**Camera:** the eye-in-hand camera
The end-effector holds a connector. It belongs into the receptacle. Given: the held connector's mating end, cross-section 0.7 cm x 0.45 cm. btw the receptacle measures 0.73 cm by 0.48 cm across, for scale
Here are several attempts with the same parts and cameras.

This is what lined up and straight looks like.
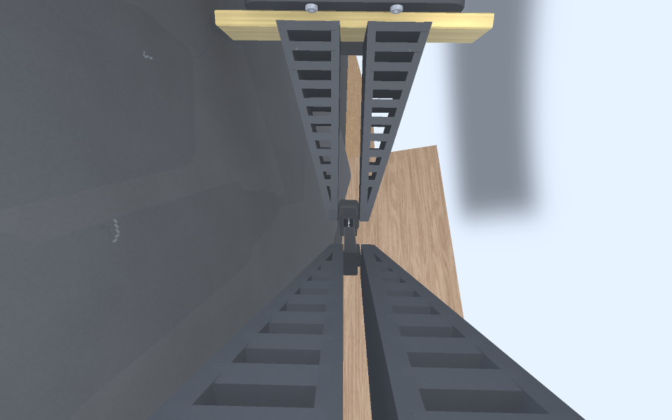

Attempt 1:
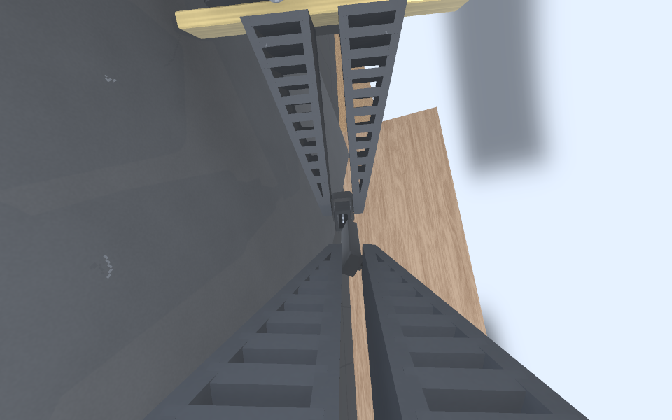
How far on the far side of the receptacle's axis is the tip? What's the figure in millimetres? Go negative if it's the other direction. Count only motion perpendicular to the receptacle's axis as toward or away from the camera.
-2
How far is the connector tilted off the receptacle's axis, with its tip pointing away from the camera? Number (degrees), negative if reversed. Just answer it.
-1.8
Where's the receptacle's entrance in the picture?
(343, 221)
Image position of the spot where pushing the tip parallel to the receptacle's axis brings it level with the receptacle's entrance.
(348, 217)
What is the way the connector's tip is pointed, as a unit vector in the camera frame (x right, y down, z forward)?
[-0.01, -0.41, 0.91]

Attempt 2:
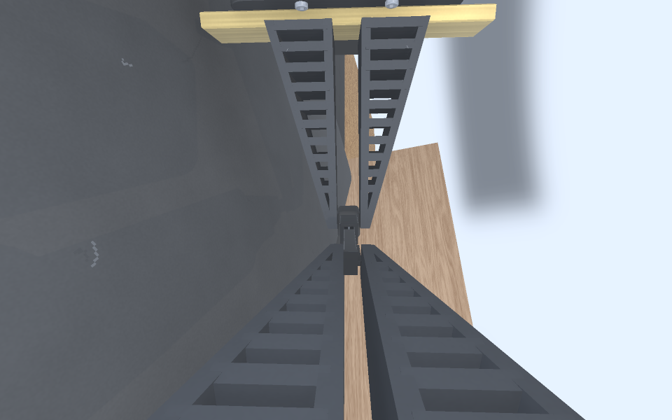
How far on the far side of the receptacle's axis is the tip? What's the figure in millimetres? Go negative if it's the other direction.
0
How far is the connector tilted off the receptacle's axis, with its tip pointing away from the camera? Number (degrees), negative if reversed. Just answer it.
+2.9
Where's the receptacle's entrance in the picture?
(349, 234)
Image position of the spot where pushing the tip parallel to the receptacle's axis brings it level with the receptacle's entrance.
(349, 234)
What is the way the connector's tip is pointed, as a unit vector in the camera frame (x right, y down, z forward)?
[0.01, -0.23, 0.97]

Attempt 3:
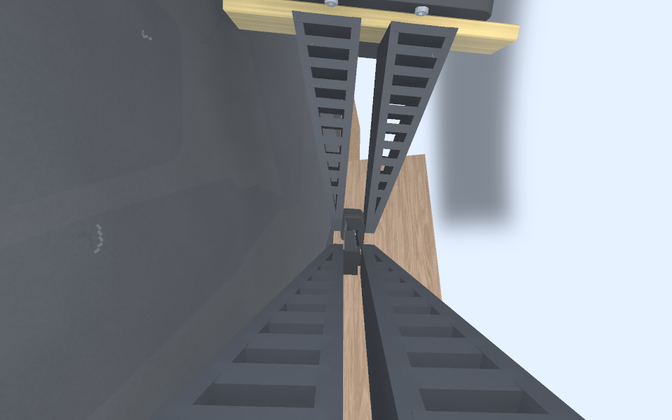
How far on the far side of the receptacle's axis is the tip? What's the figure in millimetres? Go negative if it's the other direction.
-1
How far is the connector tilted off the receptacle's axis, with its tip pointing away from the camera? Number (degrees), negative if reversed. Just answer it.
+4.4
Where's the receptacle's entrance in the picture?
(355, 237)
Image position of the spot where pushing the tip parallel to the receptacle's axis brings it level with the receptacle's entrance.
(349, 237)
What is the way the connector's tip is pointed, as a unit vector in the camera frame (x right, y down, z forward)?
[0.02, -0.21, 0.98]

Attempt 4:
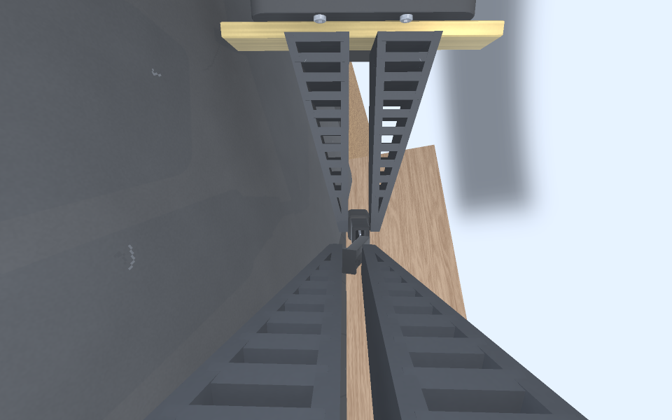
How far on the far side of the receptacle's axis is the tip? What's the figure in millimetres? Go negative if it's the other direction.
0
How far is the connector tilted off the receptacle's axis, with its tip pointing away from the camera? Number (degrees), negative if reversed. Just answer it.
+13.4
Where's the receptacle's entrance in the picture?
(360, 237)
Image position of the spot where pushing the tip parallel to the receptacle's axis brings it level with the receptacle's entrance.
(363, 236)
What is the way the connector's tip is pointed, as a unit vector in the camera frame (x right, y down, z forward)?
[0.28, -0.10, 0.96]

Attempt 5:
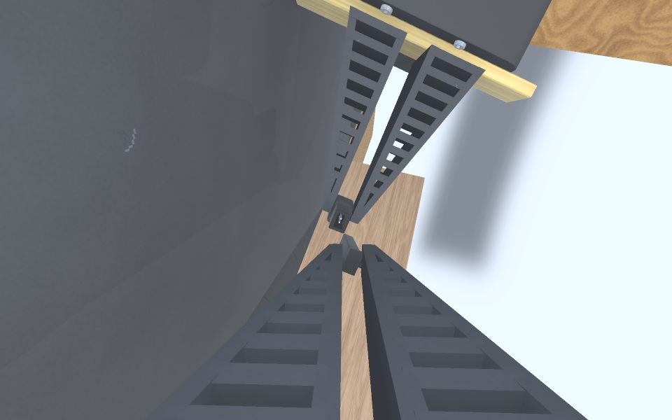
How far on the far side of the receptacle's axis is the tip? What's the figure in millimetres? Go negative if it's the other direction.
+5
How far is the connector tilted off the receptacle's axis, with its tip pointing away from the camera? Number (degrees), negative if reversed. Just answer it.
+9.2
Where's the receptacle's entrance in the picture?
(340, 221)
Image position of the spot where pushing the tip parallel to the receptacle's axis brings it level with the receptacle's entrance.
(345, 230)
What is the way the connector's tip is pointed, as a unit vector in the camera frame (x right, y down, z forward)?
[-0.07, -0.13, 0.99]

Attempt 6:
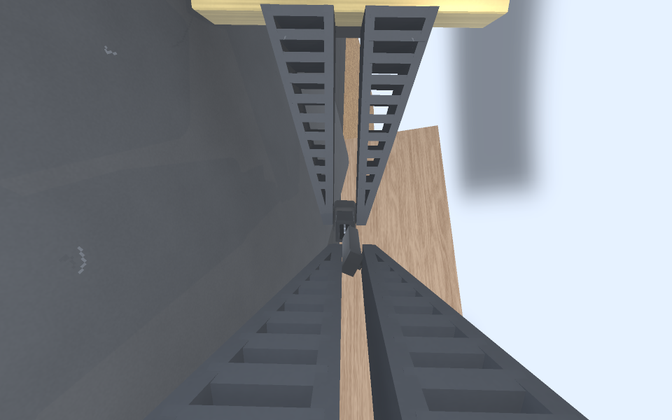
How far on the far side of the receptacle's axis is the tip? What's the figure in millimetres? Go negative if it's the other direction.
0
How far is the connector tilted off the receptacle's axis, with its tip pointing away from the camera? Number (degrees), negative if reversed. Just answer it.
+4.4
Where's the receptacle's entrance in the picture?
(344, 232)
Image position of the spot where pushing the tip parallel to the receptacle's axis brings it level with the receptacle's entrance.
(350, 232)
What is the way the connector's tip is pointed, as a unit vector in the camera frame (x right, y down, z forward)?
[0.02, -0.28, 0.96]

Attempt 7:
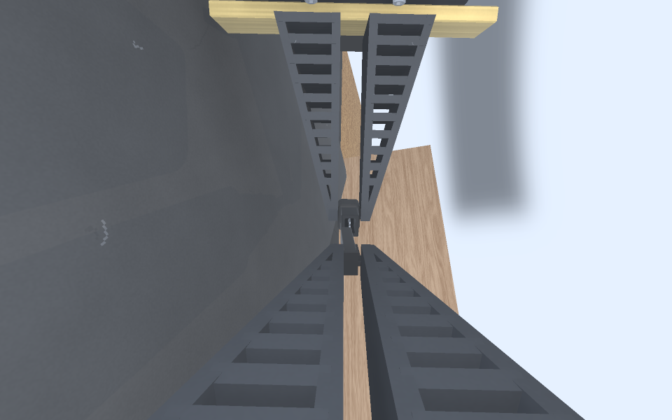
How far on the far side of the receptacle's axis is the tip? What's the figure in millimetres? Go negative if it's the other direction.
+1
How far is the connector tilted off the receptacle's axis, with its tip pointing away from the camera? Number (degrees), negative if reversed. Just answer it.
0.0
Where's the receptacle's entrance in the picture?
(350, 226)
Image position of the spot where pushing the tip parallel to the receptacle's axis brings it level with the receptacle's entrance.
(345, 229)
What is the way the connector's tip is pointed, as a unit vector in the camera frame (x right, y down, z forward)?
[-0.04, -0.28, 0.96]
